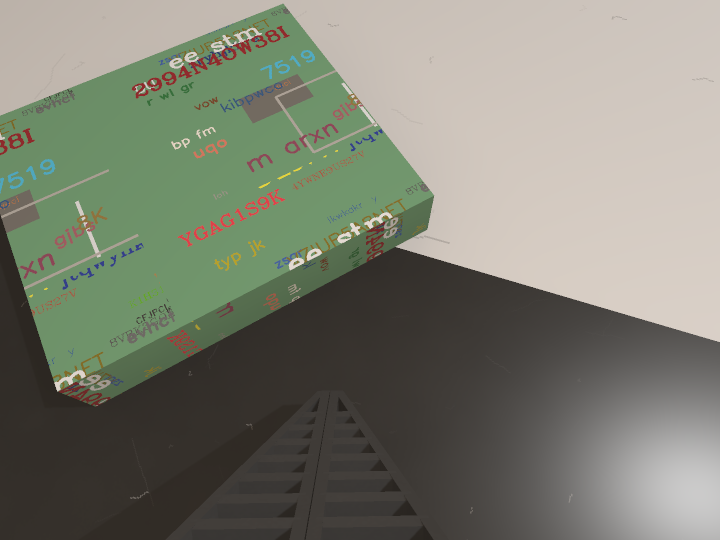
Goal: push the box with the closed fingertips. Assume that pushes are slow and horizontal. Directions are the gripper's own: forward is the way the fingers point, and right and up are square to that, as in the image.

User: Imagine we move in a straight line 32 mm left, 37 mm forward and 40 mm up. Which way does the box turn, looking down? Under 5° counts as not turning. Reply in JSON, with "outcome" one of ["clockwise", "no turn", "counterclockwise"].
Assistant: {"outcome": "no turn"}
